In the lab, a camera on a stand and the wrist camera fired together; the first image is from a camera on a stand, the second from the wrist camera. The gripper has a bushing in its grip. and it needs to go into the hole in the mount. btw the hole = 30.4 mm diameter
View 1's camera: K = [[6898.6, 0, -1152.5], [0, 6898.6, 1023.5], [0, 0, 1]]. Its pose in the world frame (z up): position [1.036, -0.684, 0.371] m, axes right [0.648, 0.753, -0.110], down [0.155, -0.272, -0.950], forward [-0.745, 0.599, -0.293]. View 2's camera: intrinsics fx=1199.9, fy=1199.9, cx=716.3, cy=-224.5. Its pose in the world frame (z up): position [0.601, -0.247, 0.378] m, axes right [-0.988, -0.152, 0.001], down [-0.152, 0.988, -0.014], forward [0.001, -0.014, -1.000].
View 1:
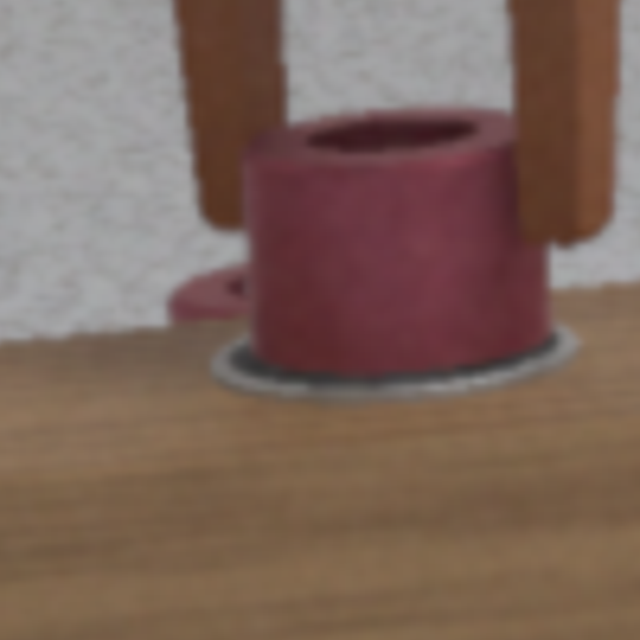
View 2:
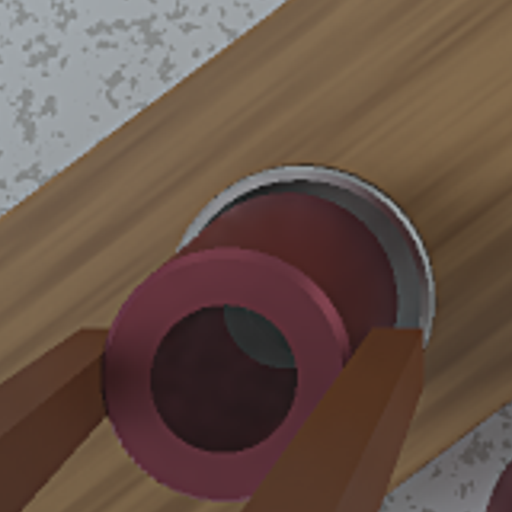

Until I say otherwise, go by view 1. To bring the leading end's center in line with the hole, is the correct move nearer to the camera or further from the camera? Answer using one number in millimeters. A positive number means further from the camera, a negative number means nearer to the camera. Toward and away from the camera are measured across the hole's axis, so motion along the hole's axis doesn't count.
0.7
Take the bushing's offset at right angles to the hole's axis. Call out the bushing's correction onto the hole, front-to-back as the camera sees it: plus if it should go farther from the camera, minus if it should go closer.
+0.7 mm
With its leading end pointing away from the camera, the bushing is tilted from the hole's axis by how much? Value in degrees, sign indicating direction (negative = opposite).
0.2
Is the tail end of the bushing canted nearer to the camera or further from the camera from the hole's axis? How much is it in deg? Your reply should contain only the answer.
nearer, 0.2°
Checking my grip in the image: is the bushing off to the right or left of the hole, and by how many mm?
Right, 0.8 mm
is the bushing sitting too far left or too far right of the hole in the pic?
too far right
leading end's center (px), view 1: (401, 338)
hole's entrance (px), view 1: (392, 348)
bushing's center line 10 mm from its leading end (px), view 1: (396, 232)
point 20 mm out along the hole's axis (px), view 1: (382, 135)
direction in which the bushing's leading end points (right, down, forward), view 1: [0.11, 0.95, 0.30]
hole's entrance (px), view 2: (299, 302)
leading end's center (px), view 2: (287, 303)
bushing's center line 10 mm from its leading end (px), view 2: (256, 340)
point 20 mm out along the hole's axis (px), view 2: (234, 381)
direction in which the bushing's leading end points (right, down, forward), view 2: [0.00, 0.02, 1.00]
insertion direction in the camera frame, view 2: [0.00, 0.01, 1.00]
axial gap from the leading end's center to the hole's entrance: 1.1 mm
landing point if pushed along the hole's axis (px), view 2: (290, 300)
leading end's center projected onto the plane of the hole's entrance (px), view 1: (401, 349)
